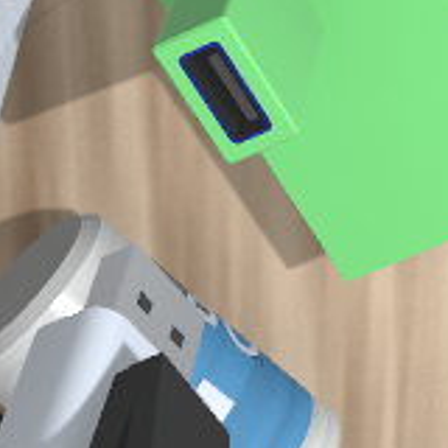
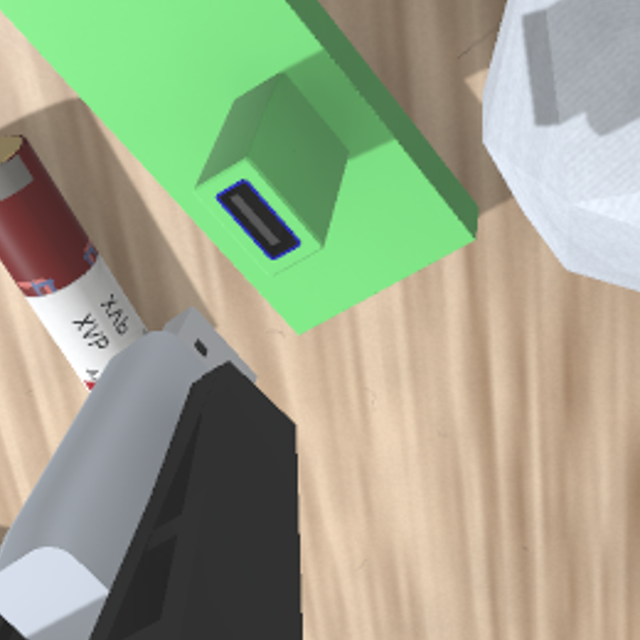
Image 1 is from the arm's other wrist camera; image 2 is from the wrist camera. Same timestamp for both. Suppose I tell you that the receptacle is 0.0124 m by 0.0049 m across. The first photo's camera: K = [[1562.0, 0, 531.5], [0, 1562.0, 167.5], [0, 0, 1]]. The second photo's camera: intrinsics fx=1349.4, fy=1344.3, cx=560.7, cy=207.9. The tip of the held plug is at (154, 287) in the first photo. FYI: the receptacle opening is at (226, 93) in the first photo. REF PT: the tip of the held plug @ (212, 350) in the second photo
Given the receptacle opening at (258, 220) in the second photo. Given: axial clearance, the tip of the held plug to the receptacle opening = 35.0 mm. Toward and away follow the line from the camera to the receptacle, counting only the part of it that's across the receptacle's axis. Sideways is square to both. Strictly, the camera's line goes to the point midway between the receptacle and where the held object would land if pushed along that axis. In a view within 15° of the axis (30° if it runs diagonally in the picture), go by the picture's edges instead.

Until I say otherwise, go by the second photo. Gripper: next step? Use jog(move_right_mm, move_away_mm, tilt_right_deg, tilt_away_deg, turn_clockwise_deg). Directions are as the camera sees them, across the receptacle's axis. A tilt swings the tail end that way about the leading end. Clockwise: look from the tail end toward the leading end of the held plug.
jog(0.0, 3.7, 3, 8, 2)

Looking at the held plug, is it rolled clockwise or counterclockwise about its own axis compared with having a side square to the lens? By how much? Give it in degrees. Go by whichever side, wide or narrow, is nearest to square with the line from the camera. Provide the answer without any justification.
clockwise, 28.6°
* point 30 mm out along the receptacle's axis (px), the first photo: (178, 233)
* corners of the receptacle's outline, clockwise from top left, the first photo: (181, 60), (216, 44), (269, 126), (235, 141)
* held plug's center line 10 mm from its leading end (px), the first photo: (132, 359)
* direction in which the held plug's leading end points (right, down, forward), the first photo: [0.03, -0.64, 0.77]
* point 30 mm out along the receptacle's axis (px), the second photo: (213, 347)
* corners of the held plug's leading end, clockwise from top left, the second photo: (164, 323), (193, 304), (258, 376), (230, 394)
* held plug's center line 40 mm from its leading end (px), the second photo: (115, 560)
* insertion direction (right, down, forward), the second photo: [0.00, -0.52, 0.85]
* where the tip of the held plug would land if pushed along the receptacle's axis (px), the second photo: (265, 199)
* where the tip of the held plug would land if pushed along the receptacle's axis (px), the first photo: (213, 117)
